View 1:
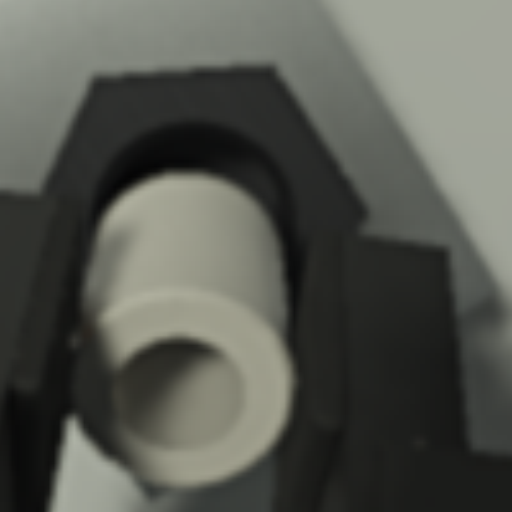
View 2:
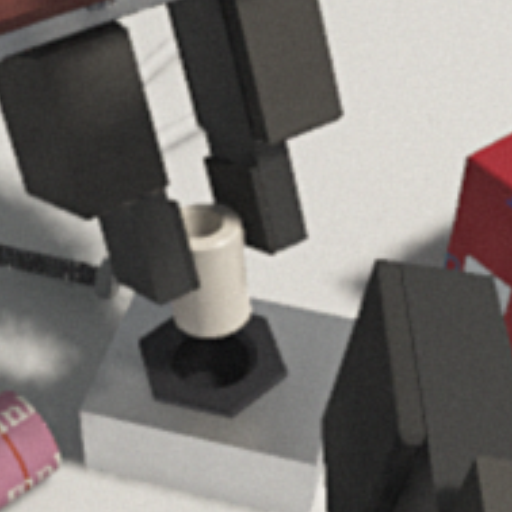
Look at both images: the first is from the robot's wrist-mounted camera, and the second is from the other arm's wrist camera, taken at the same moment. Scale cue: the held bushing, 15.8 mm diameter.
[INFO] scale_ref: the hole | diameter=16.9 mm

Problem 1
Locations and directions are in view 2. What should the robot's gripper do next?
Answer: Swing the held bushing's rear end 6° right and 6° toward the camera, pivoting on its leading end. Then push it straight in.
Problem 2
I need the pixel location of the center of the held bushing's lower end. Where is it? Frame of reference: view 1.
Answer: (187, 262)
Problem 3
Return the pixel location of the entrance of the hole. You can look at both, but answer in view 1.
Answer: (193, 223)
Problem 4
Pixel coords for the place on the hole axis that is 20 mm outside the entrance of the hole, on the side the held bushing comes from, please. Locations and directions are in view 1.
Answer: (184, 282)
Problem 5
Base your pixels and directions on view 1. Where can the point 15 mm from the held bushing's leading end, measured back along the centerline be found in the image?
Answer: (182, 344)
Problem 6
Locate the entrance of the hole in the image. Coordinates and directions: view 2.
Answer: (212, 354)
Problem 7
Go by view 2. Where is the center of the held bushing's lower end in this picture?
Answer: (212, 311)
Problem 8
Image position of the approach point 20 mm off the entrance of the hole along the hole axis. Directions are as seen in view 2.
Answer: (213, 288)
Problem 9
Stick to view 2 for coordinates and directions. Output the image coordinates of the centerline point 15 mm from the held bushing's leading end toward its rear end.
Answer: (204, 254)
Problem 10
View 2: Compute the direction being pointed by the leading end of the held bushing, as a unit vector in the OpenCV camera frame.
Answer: [0.15, 0.74, 0.66]
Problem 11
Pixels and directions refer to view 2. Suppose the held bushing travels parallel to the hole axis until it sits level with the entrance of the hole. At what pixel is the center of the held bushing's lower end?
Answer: (211, 353)
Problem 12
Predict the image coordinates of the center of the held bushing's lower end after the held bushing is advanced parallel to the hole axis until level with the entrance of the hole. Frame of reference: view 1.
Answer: (192, 226)
